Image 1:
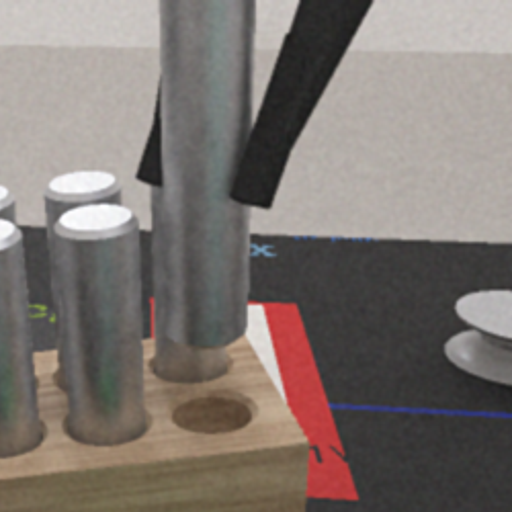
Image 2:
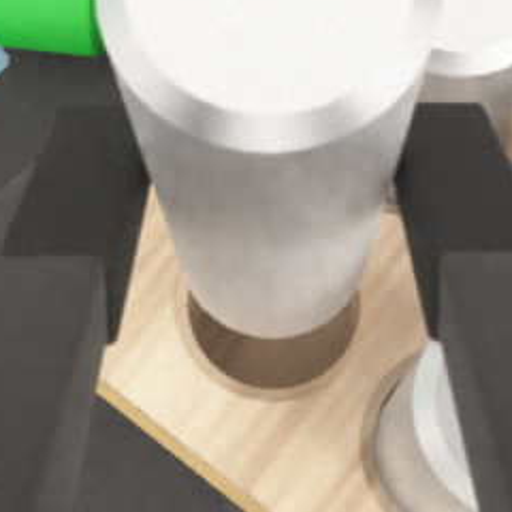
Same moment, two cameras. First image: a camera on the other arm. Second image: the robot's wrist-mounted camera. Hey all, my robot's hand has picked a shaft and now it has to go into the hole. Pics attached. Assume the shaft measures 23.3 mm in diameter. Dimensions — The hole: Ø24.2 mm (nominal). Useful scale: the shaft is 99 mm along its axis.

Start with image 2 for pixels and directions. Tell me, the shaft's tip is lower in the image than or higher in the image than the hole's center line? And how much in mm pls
3 mm higher
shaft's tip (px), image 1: (206, 334)
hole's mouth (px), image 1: (211, 410)
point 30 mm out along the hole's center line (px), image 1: (212, 320)
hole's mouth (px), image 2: (273, 299)
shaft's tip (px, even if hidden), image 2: (273, 245)
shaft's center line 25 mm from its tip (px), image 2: (272, 204)
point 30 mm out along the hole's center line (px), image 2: (272, 262)
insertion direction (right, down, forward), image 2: [0.00, 0.27, 0.96]
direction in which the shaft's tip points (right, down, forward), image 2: [0.00, 0.27, 0.96]
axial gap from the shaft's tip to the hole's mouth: 26 mm
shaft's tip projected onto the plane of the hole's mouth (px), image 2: (274, 280)
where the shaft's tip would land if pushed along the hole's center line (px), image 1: (205, 413)
